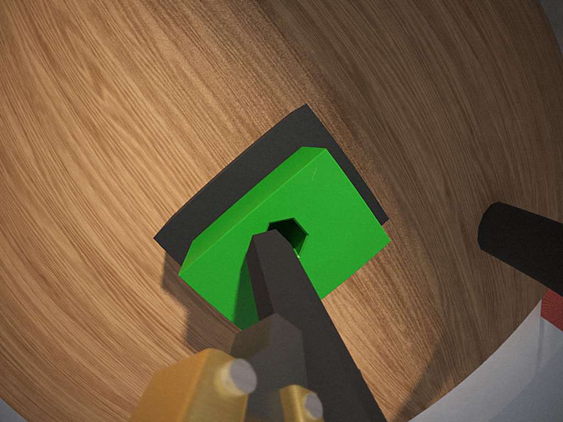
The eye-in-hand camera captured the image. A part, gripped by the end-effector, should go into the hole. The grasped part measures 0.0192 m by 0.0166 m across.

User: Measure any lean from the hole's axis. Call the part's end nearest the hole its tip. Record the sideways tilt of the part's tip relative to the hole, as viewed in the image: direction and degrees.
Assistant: Left, 2°

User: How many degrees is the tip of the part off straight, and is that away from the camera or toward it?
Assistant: 6°, toward the camera

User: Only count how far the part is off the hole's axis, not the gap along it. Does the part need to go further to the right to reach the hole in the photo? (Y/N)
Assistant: Y

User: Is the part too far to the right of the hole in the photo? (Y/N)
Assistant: N

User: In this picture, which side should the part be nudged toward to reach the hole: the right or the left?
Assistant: It should be nudged toward the right.
